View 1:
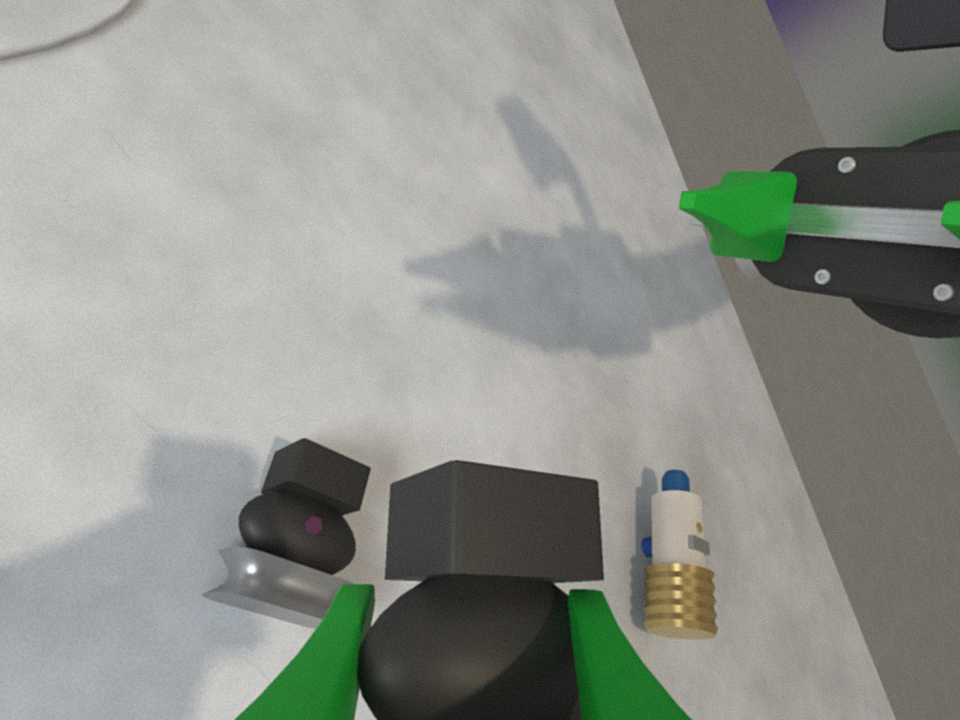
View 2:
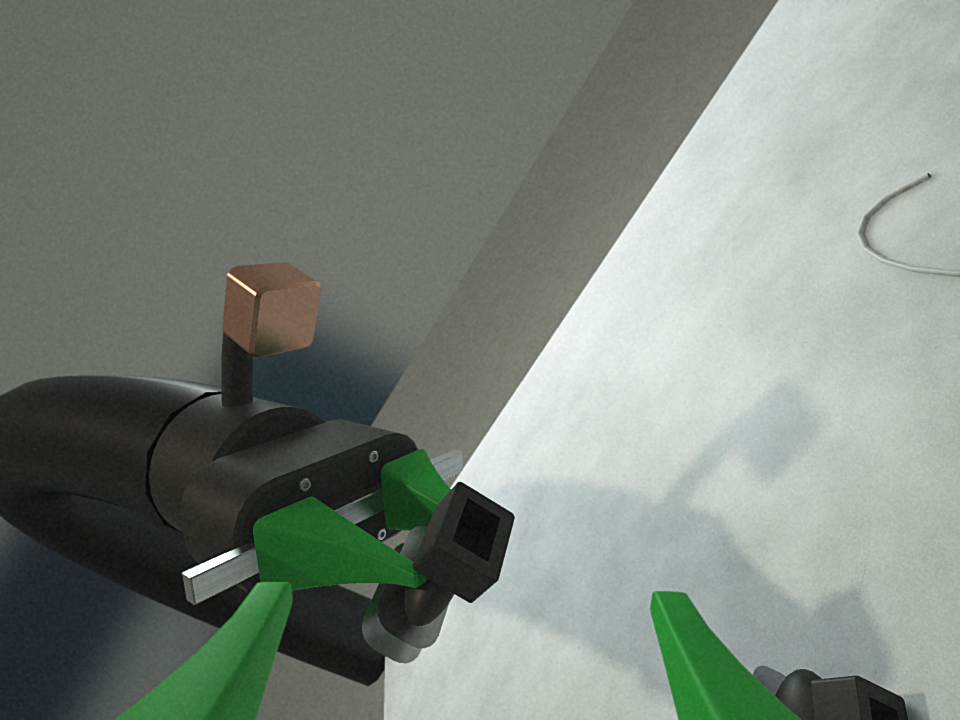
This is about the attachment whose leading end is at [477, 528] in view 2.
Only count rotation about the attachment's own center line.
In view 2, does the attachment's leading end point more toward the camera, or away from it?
Toward
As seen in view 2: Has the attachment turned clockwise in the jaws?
No
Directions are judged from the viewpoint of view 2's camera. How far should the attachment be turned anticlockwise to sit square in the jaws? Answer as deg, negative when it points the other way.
-30.9
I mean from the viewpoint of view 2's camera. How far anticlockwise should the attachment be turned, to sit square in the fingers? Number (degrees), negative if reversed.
-30.9
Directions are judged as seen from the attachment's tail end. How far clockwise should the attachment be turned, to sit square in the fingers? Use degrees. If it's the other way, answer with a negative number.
-30.9
